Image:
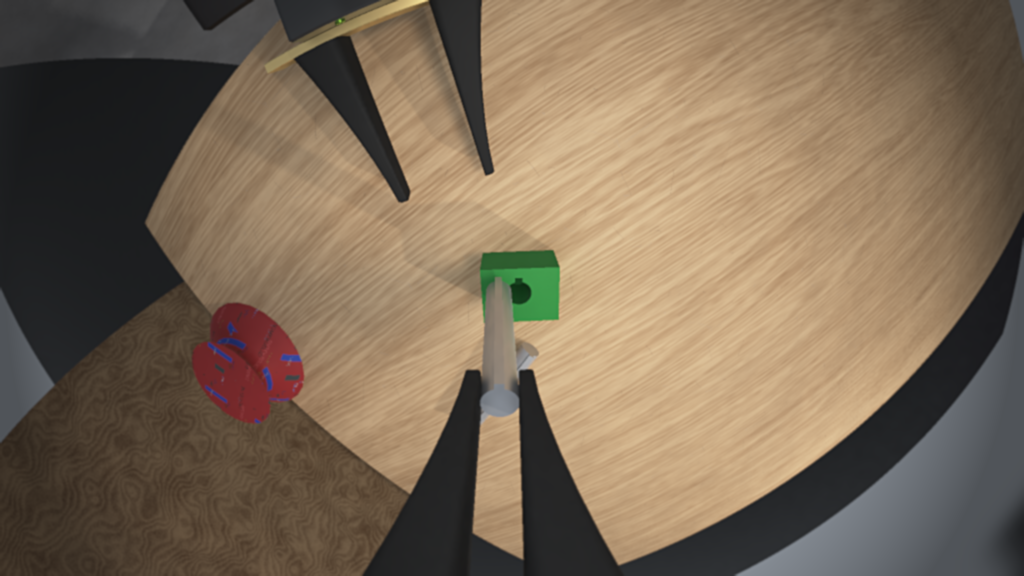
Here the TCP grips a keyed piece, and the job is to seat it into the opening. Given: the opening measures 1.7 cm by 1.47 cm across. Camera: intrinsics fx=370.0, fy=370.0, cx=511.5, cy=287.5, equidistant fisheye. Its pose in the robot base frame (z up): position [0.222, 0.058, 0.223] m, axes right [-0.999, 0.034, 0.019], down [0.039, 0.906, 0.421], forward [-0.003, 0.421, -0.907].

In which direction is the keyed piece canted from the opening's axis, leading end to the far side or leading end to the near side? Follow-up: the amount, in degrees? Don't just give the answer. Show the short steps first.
Leading end at (498, 291)
50 mm back along its center line: (499, 340)
If it were straight, that would be at (497, 339)
The difference has a component of 1.1 px to the far side
At about 1.86 px/mm, that's 1.1 / 1.86 = 0.6 mm
Its back end leans asin(0.6 / 50) = 1° that way, so its leading end points to the near side
=> near side, 1°
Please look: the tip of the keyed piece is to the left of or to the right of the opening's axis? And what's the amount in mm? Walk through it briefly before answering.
Leading end at (498, 291), opening at (519, 293)
Gap along the axis ≈ 2.5 mm
Pushed straight in, it lands at (498, 290)
Its miss has a component of 20.1 px left
Scale that way ≈ 1.73 px/mm
Offset = 20.1 / 1.73 = 11.6 mm
=> left, 11.6 mm
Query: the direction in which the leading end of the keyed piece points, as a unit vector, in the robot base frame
[0.02, -0.01, -1.00]
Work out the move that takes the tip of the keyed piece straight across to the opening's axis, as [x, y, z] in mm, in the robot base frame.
[-11.6, 2.5, 0.0]
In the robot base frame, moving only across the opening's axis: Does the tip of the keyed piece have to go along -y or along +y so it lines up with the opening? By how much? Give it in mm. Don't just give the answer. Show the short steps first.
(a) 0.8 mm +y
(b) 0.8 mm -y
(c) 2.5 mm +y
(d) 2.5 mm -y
Move right ≈ 11.6 mm, along [-1.00, 0.01, 0.00]
Move to the far side ≈ 2.4 mm, along [0.01, 1.00, 0.00]
y: 11.6 × 0.01 + 2.4 × 1.0 = 2.5 mm
=> c
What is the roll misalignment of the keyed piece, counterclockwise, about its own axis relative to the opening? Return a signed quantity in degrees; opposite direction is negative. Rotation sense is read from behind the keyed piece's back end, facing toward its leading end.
-1
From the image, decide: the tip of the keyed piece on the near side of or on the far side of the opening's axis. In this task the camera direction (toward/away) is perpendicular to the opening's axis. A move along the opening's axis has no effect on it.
near side
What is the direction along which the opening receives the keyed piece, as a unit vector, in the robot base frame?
[0.00, 0.00, -1.00]
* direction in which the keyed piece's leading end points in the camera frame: [-0.04, -0.43, 0.90]
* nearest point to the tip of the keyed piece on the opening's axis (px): (519, 295)
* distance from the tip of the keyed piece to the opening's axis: 11.9 mm
